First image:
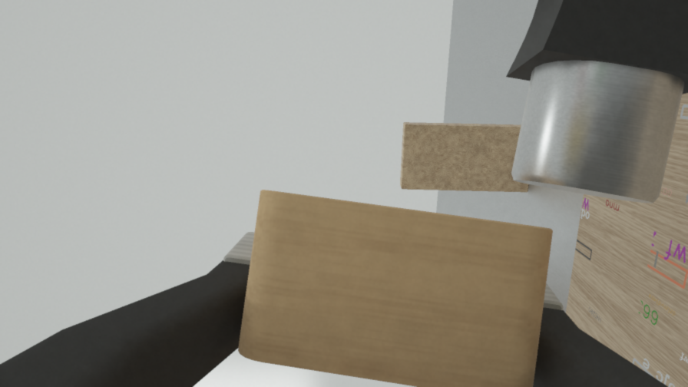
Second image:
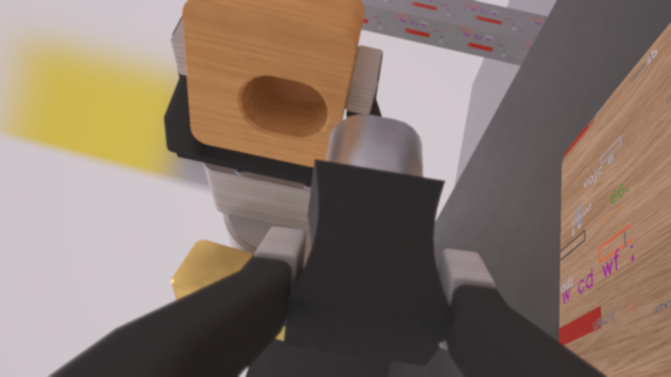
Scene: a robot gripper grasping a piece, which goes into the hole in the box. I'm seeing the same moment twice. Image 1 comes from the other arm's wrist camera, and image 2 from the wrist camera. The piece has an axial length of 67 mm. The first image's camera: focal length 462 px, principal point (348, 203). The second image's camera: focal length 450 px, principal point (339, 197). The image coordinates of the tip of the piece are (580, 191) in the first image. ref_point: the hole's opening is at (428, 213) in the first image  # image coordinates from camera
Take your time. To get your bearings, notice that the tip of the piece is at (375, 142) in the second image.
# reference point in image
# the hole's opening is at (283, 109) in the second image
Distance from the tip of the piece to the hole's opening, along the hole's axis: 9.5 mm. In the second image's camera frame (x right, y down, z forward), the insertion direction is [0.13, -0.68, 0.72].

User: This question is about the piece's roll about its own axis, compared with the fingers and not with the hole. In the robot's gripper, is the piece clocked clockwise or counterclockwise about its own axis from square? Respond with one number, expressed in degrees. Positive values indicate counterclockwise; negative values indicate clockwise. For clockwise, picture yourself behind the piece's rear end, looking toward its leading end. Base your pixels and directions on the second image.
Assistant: -5

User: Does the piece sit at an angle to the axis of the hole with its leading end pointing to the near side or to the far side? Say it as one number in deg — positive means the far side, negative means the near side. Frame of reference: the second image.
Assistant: -4

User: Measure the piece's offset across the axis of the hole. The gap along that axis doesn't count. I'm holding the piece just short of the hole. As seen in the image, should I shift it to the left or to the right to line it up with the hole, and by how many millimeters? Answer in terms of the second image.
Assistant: To the left, 32.4 mm

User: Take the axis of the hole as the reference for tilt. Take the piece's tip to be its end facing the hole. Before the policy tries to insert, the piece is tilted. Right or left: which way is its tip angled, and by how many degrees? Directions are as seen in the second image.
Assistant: Left, 3 degrees
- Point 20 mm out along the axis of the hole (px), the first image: (440, 124)
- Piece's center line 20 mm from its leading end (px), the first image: (599, 101)
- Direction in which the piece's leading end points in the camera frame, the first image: [-0.18, 0.98, 0.06]
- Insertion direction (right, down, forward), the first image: [-0.14, 0.99, -0.02]
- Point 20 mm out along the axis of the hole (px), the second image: (269, 144)
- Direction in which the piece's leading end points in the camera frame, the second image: [0.10, -0.74, 0.66]
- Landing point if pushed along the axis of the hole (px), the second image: (377, 125)
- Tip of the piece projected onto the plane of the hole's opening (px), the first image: (574, 233)

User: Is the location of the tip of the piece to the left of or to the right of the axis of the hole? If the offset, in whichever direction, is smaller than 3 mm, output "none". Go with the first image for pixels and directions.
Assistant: Right

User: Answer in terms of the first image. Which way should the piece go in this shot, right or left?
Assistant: It should go left.

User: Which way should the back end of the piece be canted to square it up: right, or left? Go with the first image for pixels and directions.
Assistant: It should be canted left.

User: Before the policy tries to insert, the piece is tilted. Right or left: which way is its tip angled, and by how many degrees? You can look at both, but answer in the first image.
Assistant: Left, 4 degrees
